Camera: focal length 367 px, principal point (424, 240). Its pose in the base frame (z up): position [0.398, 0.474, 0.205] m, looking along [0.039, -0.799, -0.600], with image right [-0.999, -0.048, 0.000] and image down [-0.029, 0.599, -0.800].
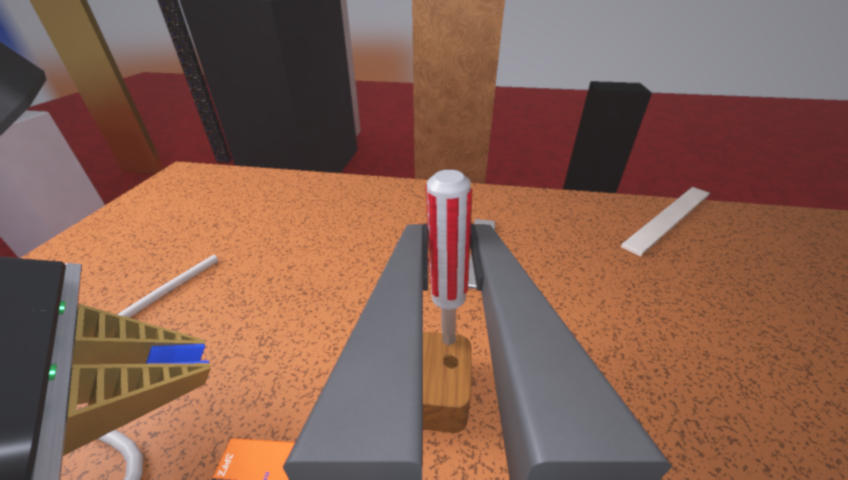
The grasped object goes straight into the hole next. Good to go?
Not yet. Tilt the grasped object's upper end 2 degrees right, pivoting on its leading end. Roll it 6 degrees clockwise, as seen from its upper end. Shift the grasped object 2.3 mm right and 13.3 mm towards the camera. Then guide it straight in.
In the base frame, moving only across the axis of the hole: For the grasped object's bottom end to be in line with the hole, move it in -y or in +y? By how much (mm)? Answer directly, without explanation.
+y, 13.4 mm
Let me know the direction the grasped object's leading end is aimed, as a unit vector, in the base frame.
[-0.04, 0.00, -1.00]
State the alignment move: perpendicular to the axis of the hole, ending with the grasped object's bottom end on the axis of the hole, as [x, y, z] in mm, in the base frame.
[-1.4, 13.4, 0.0]
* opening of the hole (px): (451, 360)
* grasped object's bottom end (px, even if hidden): (448, 340)
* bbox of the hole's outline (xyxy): [444, 354, 458, 367]
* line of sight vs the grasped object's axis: 38 degrees
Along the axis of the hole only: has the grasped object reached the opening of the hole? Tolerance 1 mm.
yes
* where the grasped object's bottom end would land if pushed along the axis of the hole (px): (448, 340)
